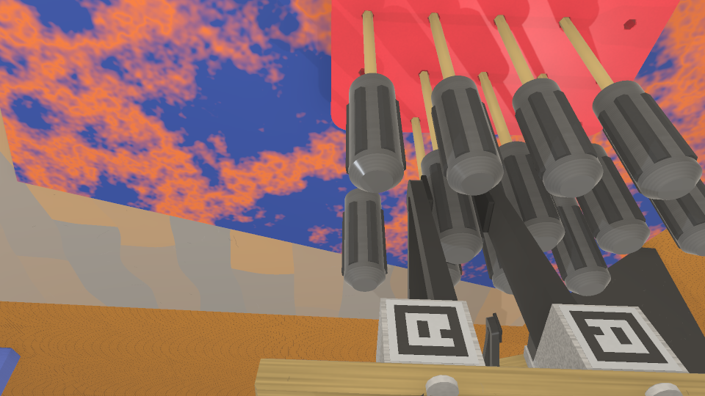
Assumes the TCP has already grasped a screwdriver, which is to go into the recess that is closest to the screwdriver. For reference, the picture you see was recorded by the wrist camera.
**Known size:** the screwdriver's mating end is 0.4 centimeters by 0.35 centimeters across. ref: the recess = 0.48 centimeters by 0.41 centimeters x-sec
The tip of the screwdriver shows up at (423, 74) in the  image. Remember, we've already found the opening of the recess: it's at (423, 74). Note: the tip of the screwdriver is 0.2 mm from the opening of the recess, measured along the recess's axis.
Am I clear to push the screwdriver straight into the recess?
Yes. It's lined up and straight, so push it straight in.
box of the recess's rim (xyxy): [418, 70, 428, 78]
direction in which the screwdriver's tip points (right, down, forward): [0.00, -0.74, 0.67]
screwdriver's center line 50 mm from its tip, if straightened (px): (438, 151)
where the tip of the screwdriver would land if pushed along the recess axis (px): (423, 74)
